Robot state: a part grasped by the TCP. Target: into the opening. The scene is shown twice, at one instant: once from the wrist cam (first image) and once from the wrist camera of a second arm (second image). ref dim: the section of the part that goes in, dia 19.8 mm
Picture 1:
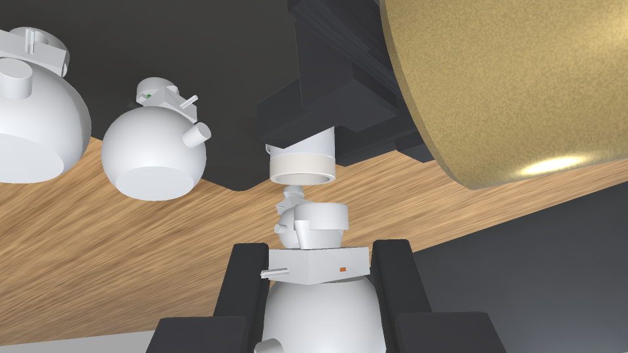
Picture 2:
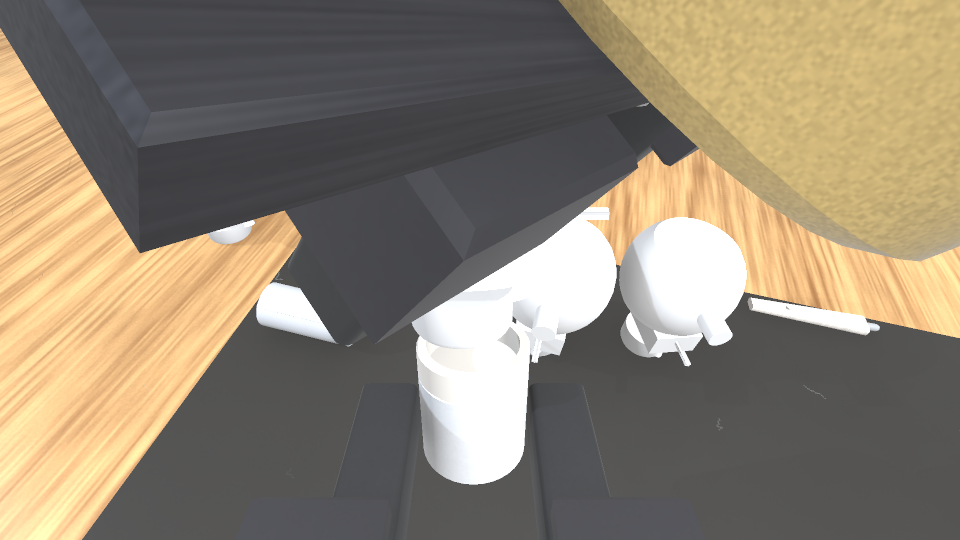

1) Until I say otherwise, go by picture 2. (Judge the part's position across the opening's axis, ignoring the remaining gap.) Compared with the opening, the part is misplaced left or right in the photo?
Left

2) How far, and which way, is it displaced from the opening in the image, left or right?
2.2 mm left

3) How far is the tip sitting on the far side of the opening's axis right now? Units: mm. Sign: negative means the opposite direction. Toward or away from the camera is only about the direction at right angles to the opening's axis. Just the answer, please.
-7.1

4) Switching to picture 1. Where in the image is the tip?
(320, 205)

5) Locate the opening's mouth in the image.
(302, 179)

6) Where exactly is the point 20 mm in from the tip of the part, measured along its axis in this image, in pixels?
(321, 261)

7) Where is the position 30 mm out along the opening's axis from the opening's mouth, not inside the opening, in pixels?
(303, 260)

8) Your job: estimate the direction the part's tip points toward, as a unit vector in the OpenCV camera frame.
[-0.01, -0.98, 0.20]

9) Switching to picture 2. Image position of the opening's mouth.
(473, 341)

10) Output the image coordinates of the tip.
(462, 320)

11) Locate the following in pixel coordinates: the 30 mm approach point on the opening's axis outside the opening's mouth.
(472, 213)

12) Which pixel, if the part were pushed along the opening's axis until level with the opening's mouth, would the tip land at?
(463, 361)

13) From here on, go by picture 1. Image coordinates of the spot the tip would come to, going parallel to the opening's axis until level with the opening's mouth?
(320, 178)
